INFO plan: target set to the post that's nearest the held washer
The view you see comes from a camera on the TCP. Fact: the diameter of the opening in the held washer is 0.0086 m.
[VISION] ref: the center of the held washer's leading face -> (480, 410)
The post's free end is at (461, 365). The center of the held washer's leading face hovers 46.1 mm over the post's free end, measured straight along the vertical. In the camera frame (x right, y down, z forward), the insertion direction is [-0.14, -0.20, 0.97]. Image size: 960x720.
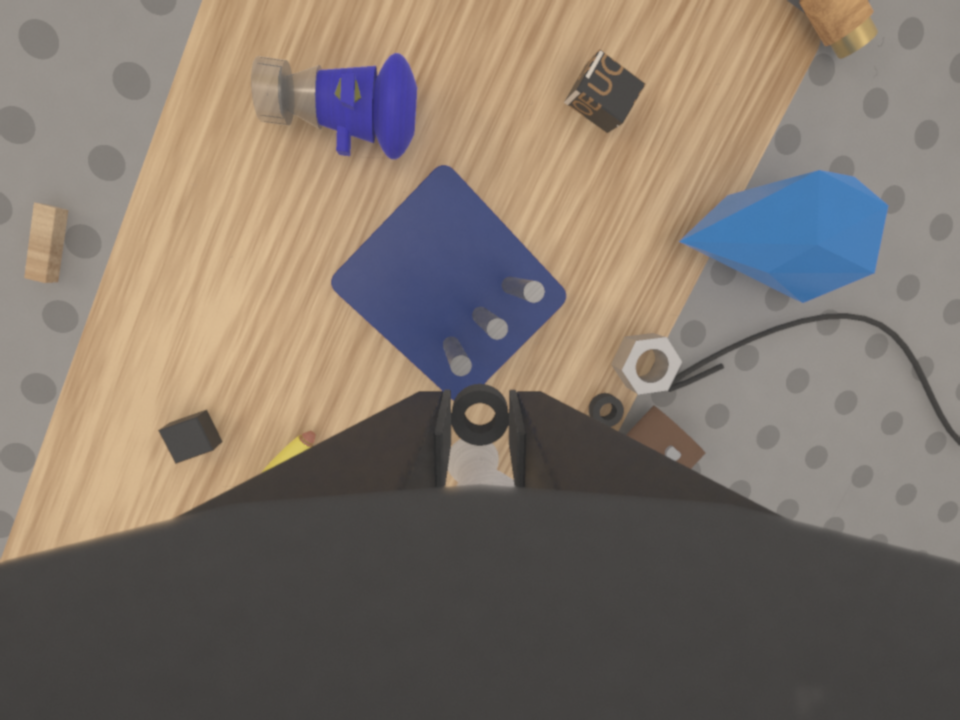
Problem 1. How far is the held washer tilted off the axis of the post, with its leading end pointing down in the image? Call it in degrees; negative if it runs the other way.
-2

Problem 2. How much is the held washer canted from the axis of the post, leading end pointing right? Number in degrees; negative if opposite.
8

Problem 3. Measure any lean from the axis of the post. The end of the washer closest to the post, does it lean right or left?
It leans right.

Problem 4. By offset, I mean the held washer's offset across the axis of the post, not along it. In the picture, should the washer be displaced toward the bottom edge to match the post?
No

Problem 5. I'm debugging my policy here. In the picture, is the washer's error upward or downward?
Downward

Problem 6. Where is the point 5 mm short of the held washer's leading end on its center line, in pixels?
(480, 416)

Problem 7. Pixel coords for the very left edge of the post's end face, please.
(450, 366)

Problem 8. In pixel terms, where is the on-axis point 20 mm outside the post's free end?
(467, 378)

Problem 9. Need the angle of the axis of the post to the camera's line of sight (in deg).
13

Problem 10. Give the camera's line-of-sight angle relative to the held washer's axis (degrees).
20

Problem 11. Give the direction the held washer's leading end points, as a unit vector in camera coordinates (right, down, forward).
[0.00, -0.24, 0.97]

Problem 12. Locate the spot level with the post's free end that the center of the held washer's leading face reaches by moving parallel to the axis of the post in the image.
(463, 373)

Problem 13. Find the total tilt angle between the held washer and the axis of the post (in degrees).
8
